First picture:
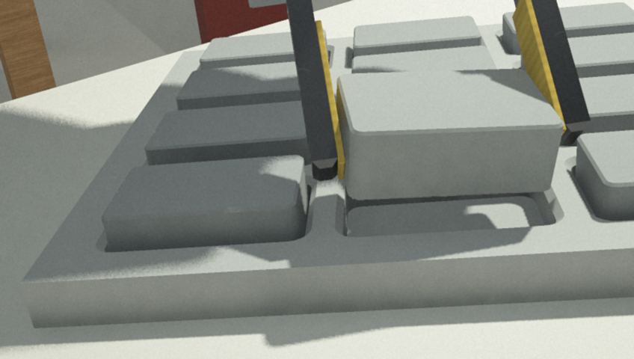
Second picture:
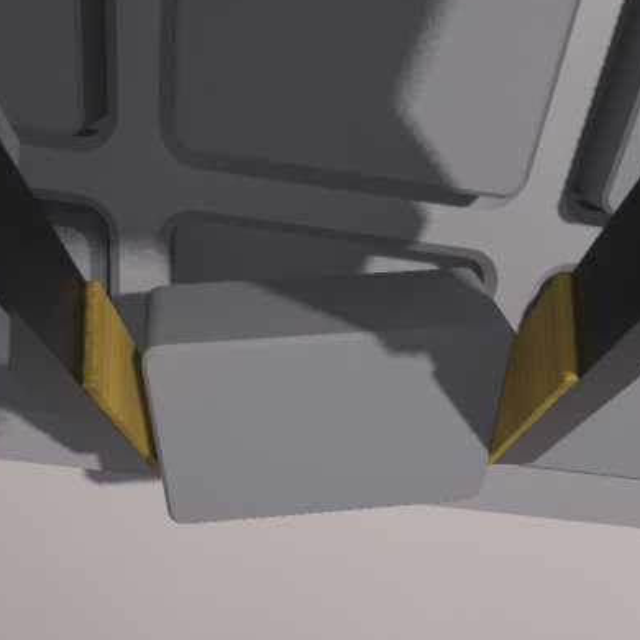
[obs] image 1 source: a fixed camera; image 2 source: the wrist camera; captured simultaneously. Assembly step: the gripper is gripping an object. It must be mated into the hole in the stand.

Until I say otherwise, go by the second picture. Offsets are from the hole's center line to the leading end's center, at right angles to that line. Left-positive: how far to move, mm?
-1 mm
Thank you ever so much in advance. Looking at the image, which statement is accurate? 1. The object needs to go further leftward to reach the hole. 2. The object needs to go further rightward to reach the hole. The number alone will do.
2
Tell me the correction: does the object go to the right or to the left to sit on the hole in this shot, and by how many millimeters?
To the right, 1 millimeter
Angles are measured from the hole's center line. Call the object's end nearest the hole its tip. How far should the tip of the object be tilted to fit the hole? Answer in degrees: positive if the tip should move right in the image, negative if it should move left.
+5°
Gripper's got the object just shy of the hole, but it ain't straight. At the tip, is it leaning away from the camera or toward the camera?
Toward
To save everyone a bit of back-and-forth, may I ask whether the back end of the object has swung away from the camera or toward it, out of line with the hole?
Away
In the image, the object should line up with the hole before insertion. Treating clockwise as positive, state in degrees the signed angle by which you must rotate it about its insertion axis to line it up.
+8°
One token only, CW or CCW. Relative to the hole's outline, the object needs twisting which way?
CW
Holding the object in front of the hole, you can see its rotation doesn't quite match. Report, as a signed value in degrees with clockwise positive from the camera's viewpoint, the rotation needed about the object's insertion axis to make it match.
+8 degrees
